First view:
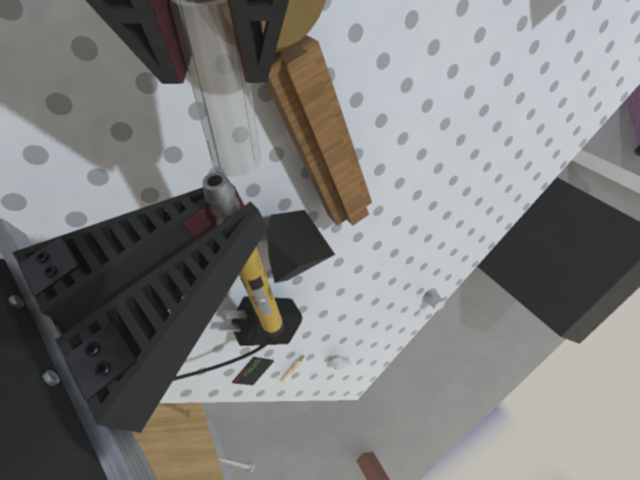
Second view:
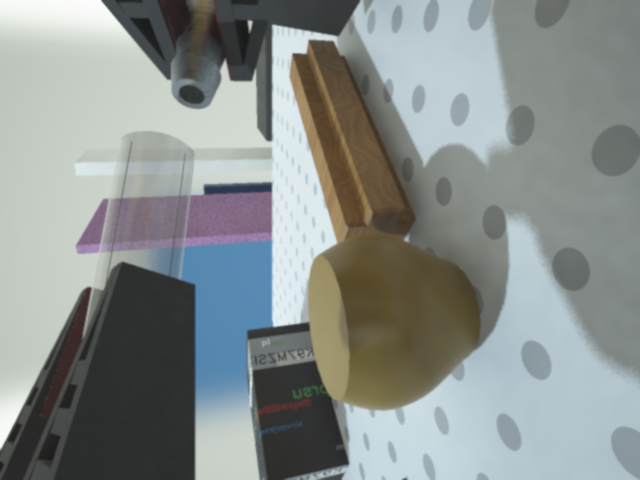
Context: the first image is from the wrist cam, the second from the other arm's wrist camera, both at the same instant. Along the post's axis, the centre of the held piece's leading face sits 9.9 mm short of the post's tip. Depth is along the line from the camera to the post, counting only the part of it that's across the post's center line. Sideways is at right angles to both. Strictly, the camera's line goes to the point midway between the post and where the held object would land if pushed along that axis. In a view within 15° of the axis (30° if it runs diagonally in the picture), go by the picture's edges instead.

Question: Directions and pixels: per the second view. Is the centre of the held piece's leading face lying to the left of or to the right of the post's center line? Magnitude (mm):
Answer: Left, 4.0 mm
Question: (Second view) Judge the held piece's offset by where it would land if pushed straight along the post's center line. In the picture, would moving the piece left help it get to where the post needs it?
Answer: No
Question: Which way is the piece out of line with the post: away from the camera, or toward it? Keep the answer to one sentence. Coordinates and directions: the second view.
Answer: It is out of line away from the camera.
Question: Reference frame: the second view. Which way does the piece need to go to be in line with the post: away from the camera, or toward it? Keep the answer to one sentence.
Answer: It needs to go toward the camera.
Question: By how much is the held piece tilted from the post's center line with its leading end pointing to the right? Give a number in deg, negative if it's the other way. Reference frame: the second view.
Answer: -4
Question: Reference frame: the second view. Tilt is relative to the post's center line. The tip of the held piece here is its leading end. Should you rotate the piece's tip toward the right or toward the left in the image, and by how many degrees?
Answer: Toward the right, 4°
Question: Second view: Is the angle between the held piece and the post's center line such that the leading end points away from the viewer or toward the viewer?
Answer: Toward
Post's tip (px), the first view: [214, 180]
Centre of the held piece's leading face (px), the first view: [236, 161]
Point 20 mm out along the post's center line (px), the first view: [196, 135]
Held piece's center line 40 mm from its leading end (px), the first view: [210, 31]
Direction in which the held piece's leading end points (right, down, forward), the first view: [0.00, 0.64, 0.77]
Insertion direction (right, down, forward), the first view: [0.06, 0.57, 0.82]
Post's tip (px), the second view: [191, 94]
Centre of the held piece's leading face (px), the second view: [158, 150]
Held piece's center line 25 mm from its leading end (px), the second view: [142, 257]
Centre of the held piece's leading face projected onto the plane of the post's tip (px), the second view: [167, 116]
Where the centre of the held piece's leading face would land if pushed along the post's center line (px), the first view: [243, 182]
